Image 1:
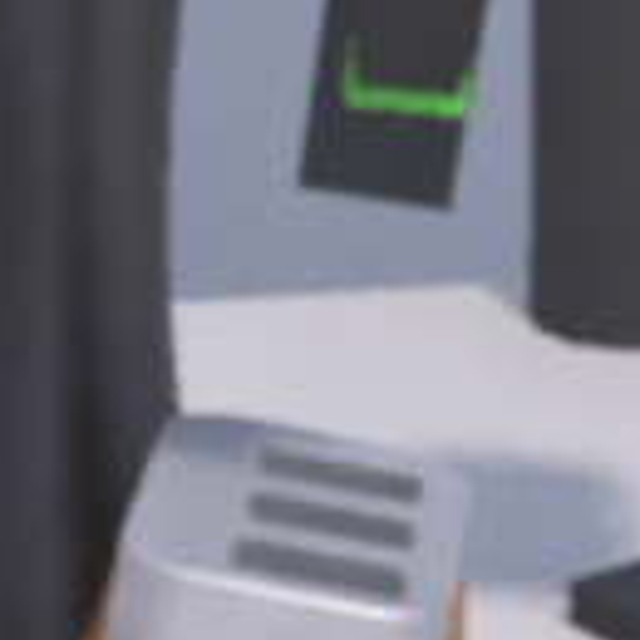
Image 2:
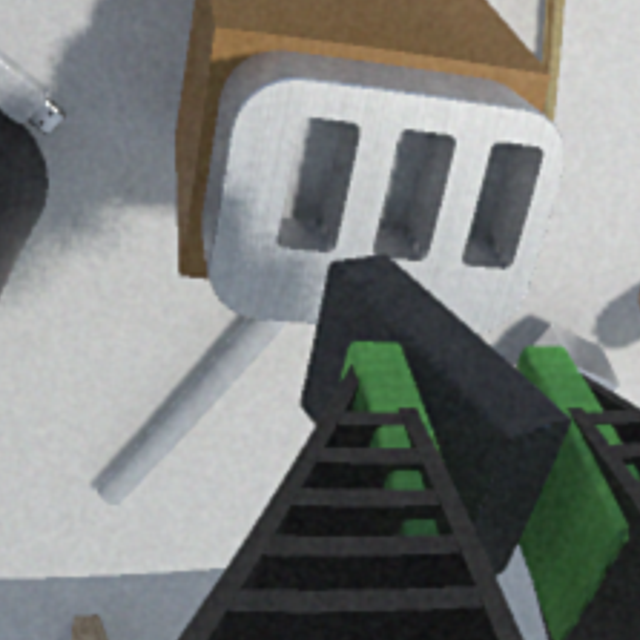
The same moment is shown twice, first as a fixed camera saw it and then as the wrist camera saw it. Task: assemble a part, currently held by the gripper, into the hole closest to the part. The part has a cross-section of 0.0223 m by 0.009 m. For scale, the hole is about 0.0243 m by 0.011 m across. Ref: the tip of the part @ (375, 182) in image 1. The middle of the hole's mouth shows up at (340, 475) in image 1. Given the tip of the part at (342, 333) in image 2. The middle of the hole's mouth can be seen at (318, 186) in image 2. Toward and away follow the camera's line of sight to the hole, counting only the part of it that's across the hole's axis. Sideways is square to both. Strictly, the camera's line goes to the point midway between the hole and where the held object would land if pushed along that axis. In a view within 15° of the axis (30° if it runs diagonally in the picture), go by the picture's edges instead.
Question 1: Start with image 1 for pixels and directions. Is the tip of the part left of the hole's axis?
Yes

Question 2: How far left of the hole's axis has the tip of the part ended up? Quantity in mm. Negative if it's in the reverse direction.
2.9

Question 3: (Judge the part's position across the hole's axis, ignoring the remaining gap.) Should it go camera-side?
Yes.

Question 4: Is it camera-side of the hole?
No.

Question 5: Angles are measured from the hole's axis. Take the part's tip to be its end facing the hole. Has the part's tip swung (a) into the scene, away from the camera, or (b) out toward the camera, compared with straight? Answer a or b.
a

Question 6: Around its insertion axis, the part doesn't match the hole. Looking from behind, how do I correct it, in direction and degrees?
Clockwise by 3°

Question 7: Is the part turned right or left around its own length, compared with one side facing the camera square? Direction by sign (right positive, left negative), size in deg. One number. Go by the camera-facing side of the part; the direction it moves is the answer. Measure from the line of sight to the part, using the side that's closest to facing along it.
1

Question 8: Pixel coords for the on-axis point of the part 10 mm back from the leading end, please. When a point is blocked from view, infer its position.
(385, 125)

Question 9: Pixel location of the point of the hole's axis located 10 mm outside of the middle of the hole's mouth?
(352, 411)

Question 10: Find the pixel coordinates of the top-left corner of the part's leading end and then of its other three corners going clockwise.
(301, 151), (454, 175), (450, 212), (295, 188)

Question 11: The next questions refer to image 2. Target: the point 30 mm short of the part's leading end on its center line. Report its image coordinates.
(479, 481)

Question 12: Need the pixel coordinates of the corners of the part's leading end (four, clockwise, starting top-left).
(328, 260), (389, 252), (354, 396), (297, 407)

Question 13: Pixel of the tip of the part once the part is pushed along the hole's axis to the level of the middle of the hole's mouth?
(292, 200)

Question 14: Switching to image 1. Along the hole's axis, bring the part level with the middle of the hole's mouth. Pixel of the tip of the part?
(322, 461)

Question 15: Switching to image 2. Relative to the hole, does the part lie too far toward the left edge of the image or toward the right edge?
It lies too far toward the left edge.
